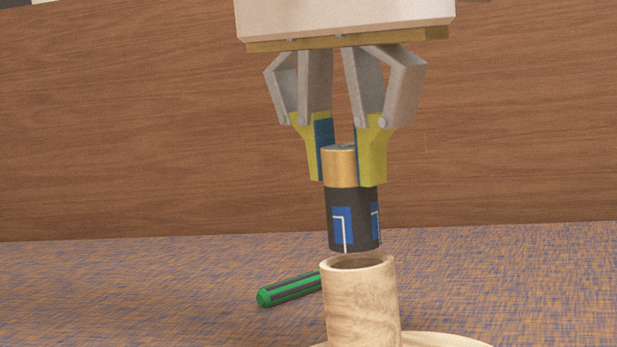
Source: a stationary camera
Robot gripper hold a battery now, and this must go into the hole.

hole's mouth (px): (356, 260)
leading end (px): (355, 246)
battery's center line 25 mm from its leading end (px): (351, 196)
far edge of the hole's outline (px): (355, 254)
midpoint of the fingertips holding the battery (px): (347, 181)
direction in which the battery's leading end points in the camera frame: [0.09, 0.98, 0.17]
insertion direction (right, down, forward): [0.11, 0.98, 0.13]
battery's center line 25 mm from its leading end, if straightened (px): (349, 196)
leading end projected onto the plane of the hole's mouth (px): (356, 260)
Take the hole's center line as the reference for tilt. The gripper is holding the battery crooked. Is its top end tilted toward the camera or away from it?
toward
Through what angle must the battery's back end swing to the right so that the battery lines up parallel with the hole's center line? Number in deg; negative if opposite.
-1
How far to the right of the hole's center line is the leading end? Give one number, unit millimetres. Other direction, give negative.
+0.1
